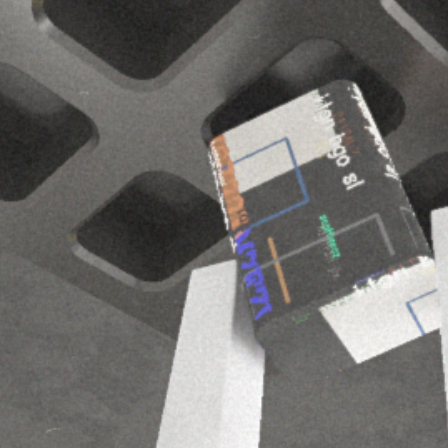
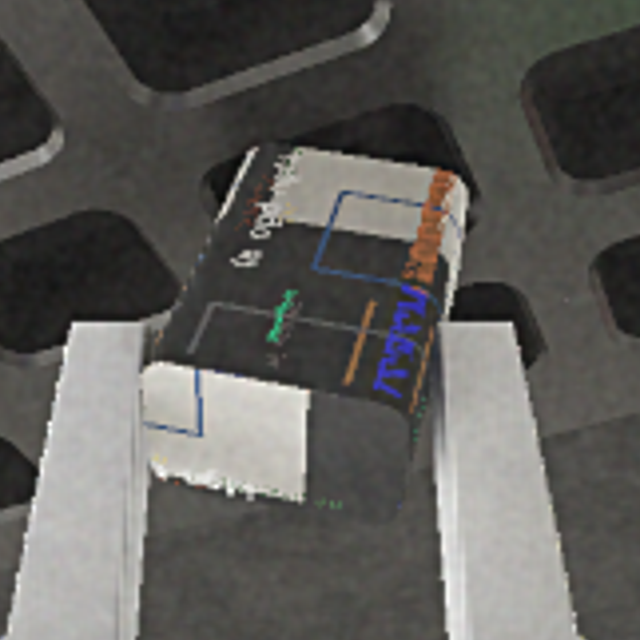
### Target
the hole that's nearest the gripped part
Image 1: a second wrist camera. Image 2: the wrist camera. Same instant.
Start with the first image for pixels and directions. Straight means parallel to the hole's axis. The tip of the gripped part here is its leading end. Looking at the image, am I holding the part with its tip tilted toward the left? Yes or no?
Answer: Yes
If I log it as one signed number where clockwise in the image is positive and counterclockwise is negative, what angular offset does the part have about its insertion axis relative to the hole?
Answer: 23.8°
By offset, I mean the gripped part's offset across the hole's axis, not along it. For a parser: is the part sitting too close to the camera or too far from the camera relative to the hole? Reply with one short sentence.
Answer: It is too far from the camera.
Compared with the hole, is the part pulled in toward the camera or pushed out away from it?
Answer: Pushed out
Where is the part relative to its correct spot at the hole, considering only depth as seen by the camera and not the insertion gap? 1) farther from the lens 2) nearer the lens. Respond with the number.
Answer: 1
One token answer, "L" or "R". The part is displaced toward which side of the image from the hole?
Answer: L
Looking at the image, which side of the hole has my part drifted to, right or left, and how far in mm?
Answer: Left, 0.7 mm
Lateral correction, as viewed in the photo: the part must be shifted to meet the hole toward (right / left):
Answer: Right
